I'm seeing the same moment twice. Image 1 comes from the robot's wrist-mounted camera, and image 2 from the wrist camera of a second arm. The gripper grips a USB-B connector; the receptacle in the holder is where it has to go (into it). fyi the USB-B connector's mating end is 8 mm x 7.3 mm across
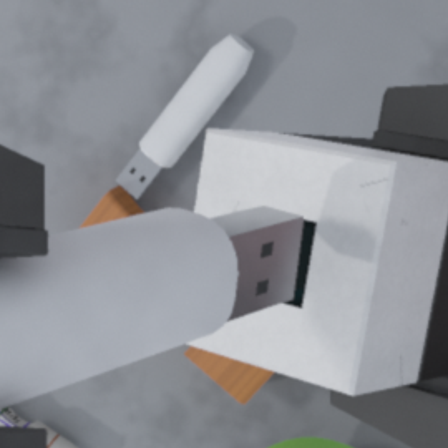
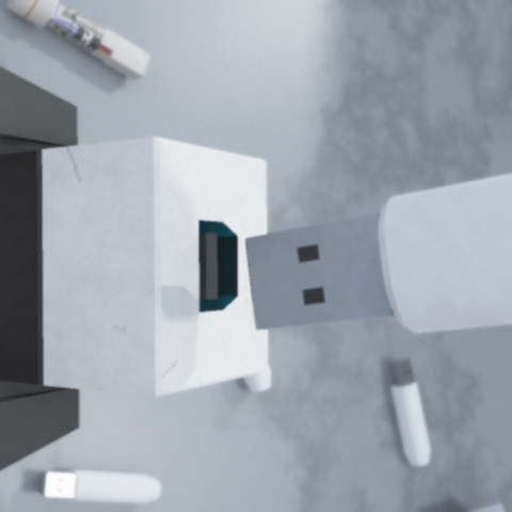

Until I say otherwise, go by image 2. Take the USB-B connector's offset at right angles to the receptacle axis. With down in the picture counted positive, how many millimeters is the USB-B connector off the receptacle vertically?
1.8 mm
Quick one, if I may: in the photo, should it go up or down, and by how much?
Up, 1.8 mm
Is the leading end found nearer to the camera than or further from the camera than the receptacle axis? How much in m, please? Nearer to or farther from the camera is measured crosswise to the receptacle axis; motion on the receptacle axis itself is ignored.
Nearer, 0.0029 m
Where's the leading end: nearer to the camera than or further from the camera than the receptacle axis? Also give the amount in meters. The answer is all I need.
Nearer, 0.0029 m
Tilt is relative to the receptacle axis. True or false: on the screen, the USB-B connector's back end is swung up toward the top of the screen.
True
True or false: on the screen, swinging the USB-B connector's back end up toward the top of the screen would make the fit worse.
True
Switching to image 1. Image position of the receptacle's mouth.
(275, 257)
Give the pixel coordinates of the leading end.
(267, 248)
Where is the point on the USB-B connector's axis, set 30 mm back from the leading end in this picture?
(48, 312)
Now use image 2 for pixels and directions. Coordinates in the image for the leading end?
(267, 285)
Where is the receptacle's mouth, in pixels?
(219, 266)
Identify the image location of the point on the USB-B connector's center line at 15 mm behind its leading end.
(441, 259)
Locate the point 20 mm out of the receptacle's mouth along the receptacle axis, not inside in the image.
(436, 264)
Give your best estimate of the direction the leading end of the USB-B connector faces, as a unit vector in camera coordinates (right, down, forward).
[-0.78, 0.15, 0.61]
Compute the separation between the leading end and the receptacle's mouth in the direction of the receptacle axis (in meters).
0.0064 m
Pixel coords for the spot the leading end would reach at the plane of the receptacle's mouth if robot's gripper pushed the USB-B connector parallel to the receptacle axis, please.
(204, 284)
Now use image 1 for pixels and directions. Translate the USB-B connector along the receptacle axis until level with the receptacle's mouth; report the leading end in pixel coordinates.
(303, 246)
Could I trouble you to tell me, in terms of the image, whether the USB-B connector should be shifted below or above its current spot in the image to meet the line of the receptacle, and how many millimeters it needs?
Below, 0.9 mm
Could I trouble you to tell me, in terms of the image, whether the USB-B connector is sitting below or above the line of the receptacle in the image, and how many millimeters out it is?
Above, 0.9 mm
